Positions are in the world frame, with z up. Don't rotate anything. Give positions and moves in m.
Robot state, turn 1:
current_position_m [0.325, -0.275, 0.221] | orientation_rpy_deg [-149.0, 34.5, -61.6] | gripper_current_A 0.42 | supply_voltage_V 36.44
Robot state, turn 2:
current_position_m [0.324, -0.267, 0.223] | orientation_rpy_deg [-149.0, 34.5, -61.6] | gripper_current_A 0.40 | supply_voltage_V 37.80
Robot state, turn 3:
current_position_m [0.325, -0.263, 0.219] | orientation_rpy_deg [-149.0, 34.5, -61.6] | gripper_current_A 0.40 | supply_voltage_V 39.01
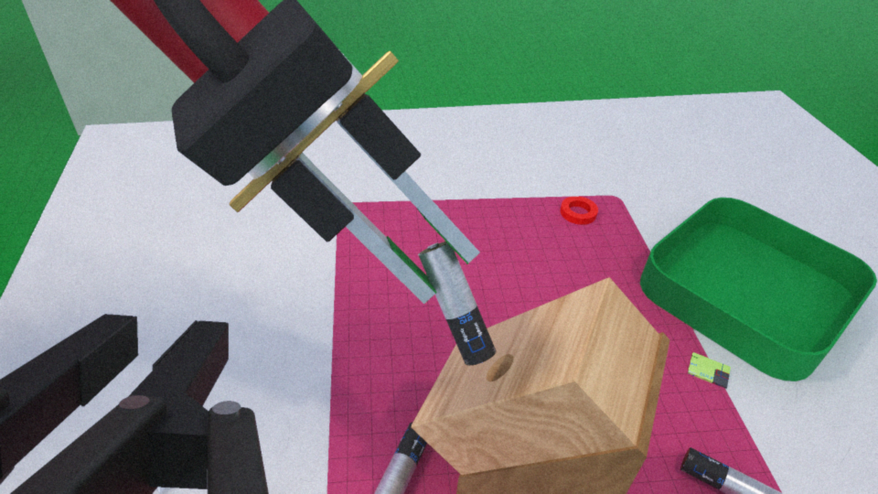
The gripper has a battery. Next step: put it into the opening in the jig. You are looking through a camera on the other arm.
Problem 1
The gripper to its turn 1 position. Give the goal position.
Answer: [0.325, -0.275, 0.221]

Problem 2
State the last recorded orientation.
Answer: [-149.0, 34.5, -61.6]

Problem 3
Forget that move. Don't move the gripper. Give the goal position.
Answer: [0.325, -0.263, 0.219]
